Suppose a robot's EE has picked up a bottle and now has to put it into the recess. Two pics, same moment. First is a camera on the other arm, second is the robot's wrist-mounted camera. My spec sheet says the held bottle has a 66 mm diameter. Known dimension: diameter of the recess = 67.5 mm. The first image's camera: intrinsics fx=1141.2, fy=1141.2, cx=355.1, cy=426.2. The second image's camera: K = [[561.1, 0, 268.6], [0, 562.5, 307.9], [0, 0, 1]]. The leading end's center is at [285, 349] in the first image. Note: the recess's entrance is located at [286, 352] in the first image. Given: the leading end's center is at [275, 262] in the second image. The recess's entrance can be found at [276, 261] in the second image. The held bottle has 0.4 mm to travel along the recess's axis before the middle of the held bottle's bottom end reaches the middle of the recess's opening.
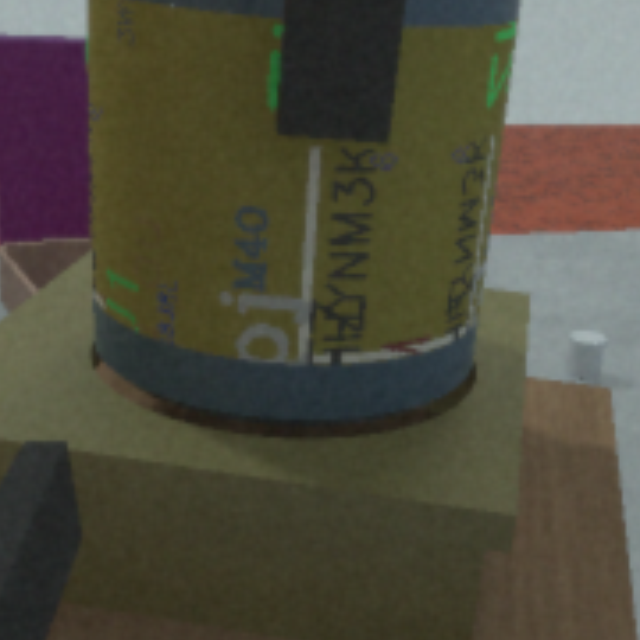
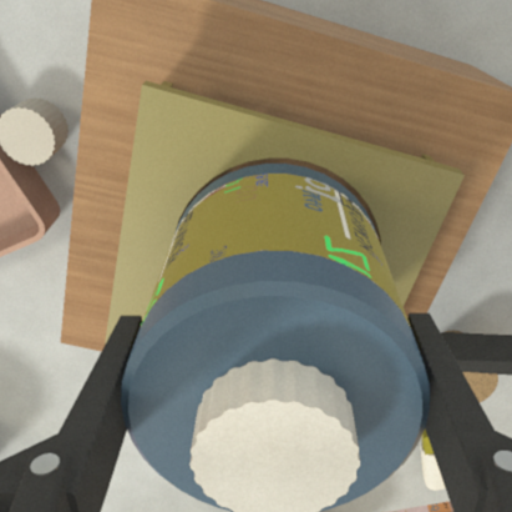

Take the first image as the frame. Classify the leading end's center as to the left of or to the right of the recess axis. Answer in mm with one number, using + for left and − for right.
0
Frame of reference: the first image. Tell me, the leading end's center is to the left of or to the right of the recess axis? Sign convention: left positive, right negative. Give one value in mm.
0
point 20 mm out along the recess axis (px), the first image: [292, 243]
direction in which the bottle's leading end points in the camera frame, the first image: [-0.08, 0.90, 0.43]
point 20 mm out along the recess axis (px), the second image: [277, 292]
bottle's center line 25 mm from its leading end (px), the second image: [275, 302]
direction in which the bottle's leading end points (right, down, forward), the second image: [0.01, -0.53, 0.85]
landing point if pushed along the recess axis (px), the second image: [275, 261]
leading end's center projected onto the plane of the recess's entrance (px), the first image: [285, 351]
